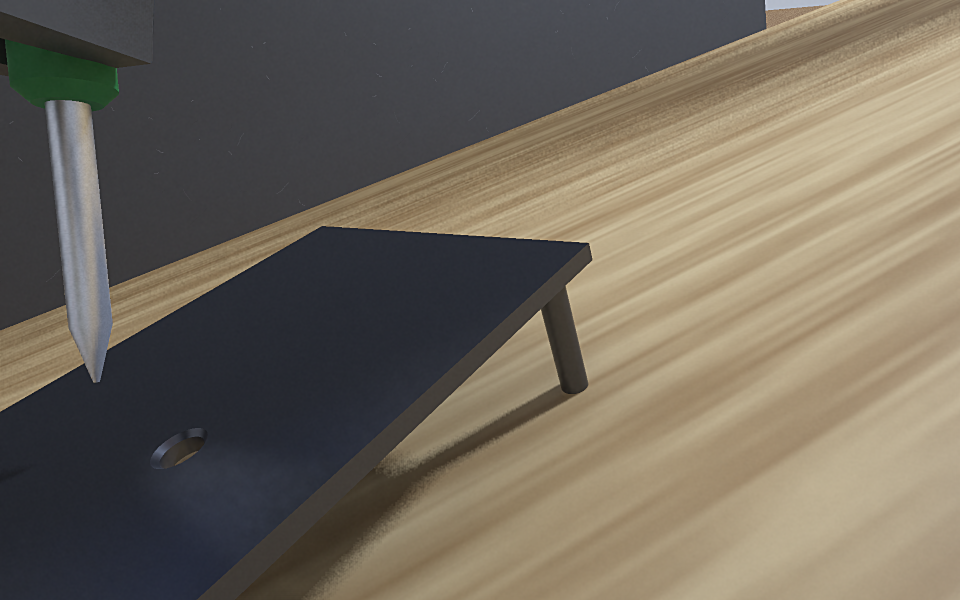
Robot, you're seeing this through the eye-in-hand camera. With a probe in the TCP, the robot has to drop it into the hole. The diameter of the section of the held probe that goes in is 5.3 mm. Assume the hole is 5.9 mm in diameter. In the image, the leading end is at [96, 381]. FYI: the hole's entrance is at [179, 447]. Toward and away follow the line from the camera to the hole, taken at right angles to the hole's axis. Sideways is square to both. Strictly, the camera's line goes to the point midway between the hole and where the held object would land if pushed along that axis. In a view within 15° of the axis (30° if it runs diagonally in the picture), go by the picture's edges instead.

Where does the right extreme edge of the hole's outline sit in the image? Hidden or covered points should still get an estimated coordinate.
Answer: [200, 434]

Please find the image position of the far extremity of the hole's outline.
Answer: [173, 439]

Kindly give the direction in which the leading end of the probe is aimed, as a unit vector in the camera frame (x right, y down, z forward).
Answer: [0.06, 1.00, 0.07]

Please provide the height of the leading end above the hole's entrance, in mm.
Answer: 7.7

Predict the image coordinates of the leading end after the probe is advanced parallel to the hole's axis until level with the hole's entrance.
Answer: [125, 424]

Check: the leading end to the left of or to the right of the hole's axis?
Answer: left

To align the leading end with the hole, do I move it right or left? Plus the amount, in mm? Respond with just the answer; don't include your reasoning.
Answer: 3.8 mm right

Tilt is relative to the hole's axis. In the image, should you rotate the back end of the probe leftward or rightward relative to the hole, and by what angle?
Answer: Leftward, 23.8°

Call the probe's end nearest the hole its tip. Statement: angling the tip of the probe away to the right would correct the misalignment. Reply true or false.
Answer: true

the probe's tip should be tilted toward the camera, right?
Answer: no

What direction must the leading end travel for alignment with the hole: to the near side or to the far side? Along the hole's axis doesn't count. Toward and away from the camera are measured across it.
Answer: near side

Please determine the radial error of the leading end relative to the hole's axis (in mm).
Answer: 15.7
